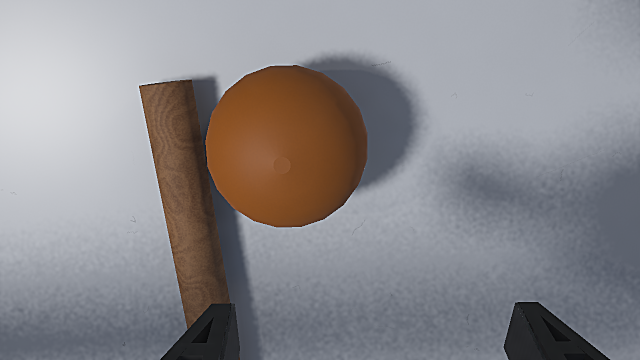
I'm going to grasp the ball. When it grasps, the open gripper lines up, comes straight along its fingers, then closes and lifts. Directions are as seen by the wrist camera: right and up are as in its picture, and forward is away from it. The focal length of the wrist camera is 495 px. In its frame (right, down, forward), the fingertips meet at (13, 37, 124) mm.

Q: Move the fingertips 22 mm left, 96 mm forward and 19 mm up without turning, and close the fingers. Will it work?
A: No.
